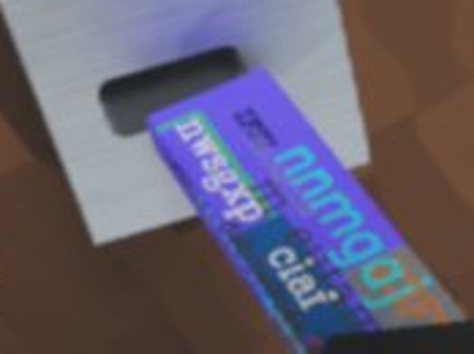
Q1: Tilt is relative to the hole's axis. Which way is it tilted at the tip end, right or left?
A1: left
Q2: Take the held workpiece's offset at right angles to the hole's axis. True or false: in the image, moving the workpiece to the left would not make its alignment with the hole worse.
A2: True
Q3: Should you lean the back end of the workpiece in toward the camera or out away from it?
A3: toward
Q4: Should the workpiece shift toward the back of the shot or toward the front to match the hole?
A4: Toward the front
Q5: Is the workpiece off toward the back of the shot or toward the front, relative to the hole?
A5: Toward the back
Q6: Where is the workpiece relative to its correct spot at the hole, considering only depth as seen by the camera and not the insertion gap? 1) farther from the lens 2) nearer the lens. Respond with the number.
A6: 1
